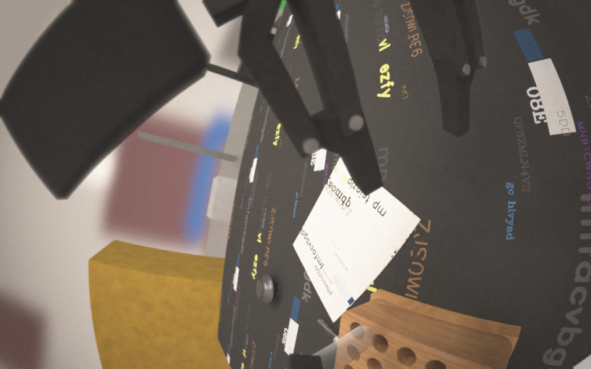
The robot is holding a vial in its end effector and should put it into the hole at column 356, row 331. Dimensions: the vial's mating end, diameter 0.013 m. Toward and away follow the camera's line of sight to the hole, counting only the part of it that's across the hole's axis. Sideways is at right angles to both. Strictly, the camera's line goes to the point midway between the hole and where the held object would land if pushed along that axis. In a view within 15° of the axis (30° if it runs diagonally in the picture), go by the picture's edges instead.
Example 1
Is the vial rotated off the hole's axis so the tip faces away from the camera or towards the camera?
away
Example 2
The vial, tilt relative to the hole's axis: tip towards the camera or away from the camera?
away
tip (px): (365, 335)
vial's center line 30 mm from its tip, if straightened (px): (319, 357)
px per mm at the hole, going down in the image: 1.4
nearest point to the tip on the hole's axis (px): (334, 341)
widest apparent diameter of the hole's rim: 18 px
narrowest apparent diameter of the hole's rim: 13 px
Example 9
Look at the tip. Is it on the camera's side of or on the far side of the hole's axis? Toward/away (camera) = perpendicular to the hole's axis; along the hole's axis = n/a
camera's side
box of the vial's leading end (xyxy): [355, 326, 374, 344]
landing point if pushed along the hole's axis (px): (387, 323)
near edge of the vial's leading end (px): (372, 331)
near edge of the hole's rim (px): (361, 328)
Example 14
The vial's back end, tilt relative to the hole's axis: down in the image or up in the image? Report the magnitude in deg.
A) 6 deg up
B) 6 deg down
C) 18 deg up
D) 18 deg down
B
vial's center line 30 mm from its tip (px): (329, 360)
